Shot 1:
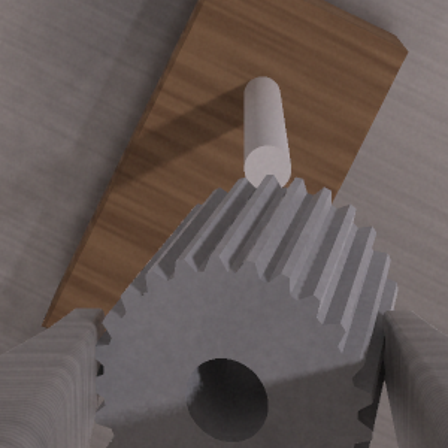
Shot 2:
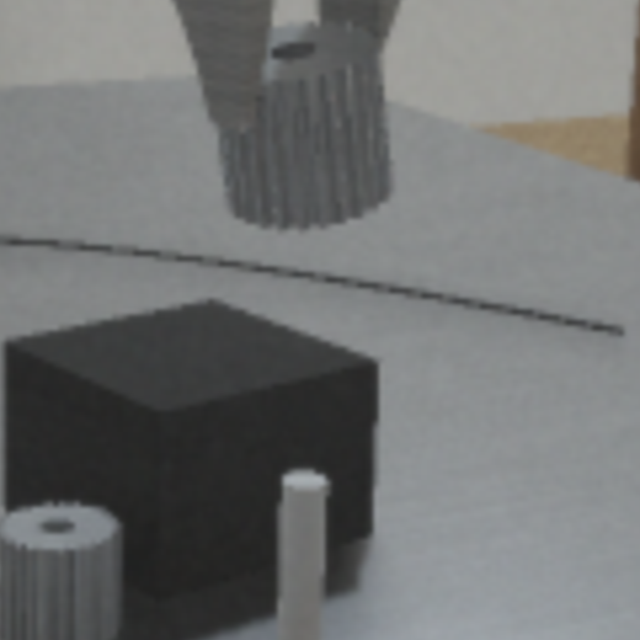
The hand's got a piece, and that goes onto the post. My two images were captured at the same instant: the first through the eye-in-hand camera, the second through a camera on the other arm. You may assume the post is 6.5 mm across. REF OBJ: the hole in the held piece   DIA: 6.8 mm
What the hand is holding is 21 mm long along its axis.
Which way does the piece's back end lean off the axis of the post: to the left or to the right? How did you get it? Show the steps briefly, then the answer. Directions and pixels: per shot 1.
Leading end at [279, 290]
20 mm back along its center line: [229, 393]
If it were straight, that would be at [288, 396]
The difference has a component of 58.2 px to the left
At about 12.51 px/mm, that's 58.2 / 12.51 = 4.7 mm
Its back end leans asin(4.7 / 20) = 14° that way, so its leading end points to the right
Answer: Left

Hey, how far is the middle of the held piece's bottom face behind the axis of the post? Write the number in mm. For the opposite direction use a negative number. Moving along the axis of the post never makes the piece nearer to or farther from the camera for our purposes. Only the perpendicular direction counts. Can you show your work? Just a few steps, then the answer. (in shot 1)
Shot 1: leading end at [279, 290], post at [267, 168]
Shot 2: leading end at [309, 195], post at [304, 480]
Let g be the gap along the axis, d the offset away from shot 1's camera, and s the offset to the right in shot 1
s ≈ 0.3 mm
In shot 1 it looks 11.7 mm out along the axis: 0.3 g + 0.96 d = 11.7
In shot 2 it looks 39.4 mm out along the axis: 0.93 g - 0.18 d + 0.31 s = 39.4
Solving: g = 42.1 mm, d = -1.0 mm
Answer: -1.0
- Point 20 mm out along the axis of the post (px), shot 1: [271, 220]
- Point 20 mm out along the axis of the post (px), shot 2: [308, 347]
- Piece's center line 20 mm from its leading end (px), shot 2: [294, 59]
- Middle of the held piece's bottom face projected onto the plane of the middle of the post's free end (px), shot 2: [300, 478]
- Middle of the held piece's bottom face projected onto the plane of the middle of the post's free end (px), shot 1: [269, 163]

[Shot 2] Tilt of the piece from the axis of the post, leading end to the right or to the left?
Right
